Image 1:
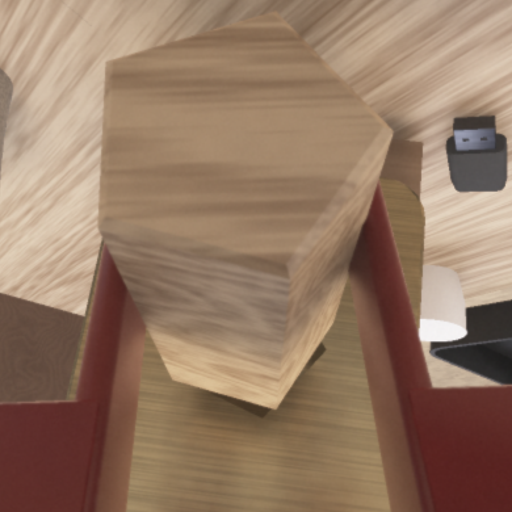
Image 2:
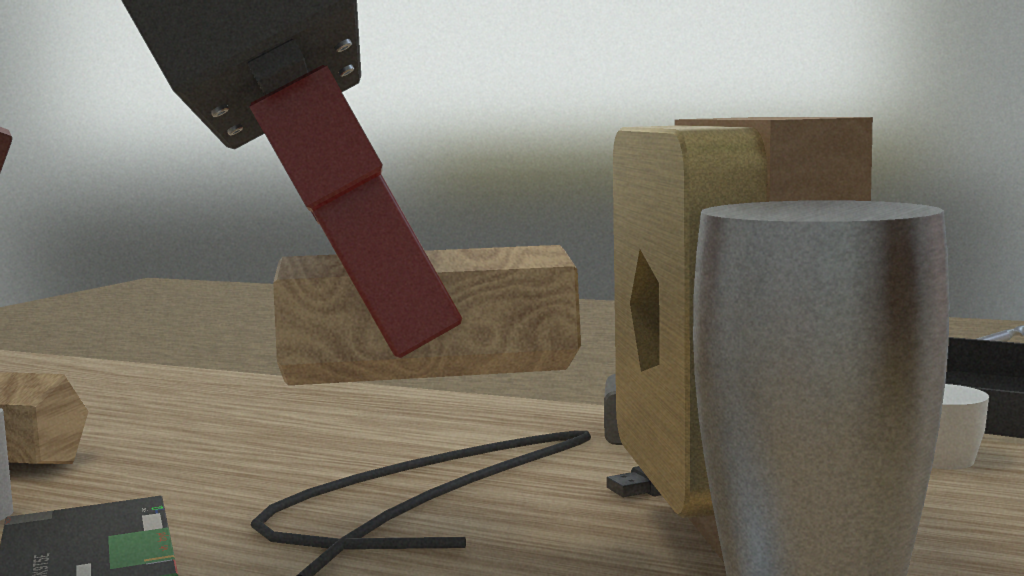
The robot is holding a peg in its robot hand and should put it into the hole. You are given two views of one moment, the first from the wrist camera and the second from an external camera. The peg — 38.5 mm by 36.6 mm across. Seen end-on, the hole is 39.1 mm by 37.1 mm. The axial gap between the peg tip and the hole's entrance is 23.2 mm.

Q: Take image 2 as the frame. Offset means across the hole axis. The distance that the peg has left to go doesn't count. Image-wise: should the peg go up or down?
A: Down

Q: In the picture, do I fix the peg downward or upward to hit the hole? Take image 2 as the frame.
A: Fix it downward in the picture.

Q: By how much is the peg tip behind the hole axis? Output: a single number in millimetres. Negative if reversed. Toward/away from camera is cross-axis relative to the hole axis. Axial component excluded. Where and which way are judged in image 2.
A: -0.5

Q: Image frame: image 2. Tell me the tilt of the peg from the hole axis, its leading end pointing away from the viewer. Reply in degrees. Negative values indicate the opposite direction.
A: 0

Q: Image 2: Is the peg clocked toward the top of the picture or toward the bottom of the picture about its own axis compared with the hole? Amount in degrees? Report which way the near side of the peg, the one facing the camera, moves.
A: up, 9°

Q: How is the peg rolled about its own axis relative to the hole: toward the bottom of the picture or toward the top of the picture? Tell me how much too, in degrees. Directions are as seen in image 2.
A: up, 9°
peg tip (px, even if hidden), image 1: (244, 327)
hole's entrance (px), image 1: (247, 339)
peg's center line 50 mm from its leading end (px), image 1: (239, 243)
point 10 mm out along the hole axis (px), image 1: (247, 329)
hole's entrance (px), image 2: (645, 314)
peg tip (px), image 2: (570, 307)
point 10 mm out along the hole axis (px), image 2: (613, 315)
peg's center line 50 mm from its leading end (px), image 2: (404, 315)
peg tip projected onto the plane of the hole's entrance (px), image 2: (645, 303)
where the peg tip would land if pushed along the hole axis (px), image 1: (246, 352)
